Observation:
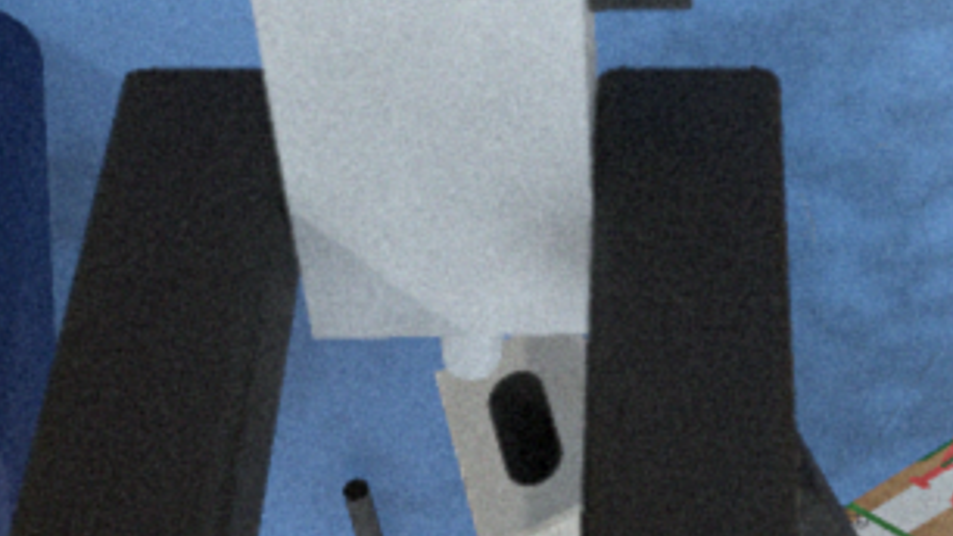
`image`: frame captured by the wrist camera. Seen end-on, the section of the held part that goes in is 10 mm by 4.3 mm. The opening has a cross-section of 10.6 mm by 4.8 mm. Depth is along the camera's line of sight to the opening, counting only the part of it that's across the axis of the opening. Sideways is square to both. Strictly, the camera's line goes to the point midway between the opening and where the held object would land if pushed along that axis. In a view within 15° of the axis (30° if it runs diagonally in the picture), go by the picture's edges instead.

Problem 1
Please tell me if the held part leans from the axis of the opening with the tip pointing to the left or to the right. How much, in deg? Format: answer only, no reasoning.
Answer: 18° left

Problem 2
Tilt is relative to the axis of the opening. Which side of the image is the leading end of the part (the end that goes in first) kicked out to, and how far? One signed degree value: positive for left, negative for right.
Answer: 18°

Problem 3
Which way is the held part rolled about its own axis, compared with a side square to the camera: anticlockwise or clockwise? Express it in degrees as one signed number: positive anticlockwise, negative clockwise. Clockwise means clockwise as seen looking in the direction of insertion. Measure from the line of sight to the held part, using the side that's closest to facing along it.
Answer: -7

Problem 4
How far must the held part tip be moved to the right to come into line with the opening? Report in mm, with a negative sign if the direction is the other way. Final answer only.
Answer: -1

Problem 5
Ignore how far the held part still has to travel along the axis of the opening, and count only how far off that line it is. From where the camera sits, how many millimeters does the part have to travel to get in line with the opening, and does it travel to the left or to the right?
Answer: 1 mm, to the left

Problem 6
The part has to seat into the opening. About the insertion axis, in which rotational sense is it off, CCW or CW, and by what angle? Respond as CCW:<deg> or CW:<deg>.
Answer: CW:15

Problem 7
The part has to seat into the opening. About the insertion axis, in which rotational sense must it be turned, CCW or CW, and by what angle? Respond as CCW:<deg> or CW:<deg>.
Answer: CCW:15

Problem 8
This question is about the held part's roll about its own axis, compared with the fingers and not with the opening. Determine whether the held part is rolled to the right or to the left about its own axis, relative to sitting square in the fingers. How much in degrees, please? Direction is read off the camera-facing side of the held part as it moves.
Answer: 1° right
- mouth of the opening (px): [524, 427]
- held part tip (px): [474, 325]
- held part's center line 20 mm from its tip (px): [455, 143]
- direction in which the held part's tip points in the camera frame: [0.02, 0.75, 0.66]
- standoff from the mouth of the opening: 15 mm
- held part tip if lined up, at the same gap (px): [453, 332]
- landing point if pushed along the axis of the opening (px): [544, 421]
